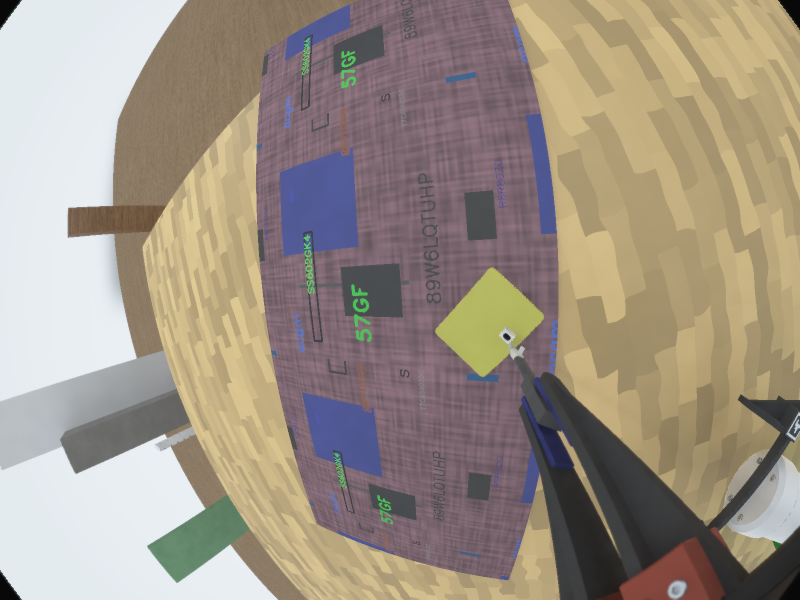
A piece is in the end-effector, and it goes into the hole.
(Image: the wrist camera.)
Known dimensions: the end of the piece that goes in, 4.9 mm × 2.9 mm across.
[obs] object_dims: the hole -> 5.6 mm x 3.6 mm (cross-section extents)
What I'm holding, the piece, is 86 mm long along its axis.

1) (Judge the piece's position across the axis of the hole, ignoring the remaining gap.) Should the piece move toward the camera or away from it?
toward
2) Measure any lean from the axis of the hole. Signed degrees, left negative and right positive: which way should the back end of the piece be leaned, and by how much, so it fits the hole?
-15°
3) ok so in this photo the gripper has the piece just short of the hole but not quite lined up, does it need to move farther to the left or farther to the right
farther to the left
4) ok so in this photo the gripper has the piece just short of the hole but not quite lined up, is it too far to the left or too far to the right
too far to the right
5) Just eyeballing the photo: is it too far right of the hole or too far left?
It's too far right.
